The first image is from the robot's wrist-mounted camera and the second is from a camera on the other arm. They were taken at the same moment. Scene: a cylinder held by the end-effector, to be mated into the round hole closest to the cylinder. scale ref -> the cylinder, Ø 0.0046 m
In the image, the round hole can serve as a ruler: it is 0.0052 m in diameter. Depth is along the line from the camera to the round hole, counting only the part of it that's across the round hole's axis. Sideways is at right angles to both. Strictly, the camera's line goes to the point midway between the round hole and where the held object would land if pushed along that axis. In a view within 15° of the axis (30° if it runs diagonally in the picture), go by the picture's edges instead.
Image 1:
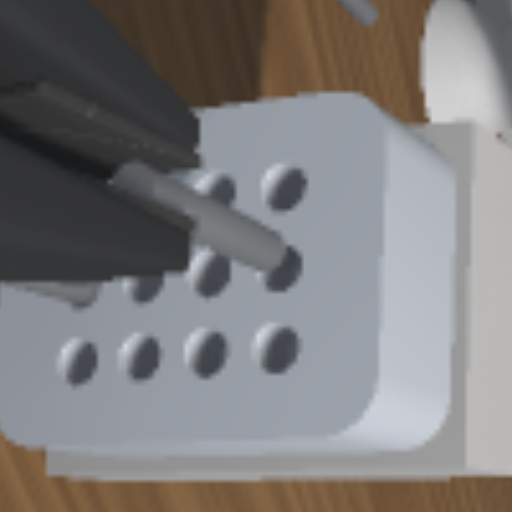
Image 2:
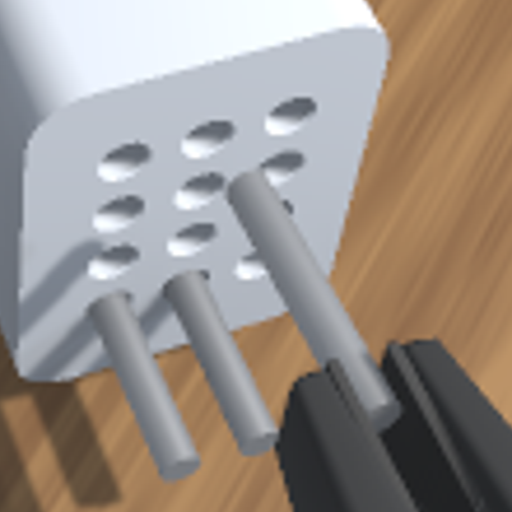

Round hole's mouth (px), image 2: (208, 138)
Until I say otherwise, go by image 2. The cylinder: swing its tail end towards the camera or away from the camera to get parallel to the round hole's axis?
Away
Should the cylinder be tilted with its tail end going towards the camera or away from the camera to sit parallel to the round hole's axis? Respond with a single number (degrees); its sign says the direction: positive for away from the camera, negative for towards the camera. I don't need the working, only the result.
3.9
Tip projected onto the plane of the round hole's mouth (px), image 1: (303, 265)
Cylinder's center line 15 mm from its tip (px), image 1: (201, 220)
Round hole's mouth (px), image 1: (279, 266)
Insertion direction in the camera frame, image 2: [-0.33, -0.75, 0.58]
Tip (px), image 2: (246, 186)
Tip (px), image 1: (266, 250)
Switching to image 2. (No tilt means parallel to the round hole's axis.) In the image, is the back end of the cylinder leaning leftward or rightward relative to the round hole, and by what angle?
Rightward, 1.8°
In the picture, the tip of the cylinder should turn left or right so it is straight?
right
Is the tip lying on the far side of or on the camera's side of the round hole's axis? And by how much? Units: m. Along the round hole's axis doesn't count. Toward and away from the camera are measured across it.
0.0028 m to the camera's side
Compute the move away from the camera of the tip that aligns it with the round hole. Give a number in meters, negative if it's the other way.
0.0028
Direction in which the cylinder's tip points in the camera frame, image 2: [-0.34, -0.70, 0.63]
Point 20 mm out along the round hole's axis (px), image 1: (185, 229)
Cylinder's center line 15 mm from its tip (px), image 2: (311, 302)
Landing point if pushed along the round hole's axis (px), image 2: (212, 120)
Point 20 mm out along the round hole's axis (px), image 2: (288, 295)
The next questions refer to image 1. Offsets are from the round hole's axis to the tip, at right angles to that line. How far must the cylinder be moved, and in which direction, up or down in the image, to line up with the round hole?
1.1 mm down
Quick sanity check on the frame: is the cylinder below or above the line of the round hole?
Above
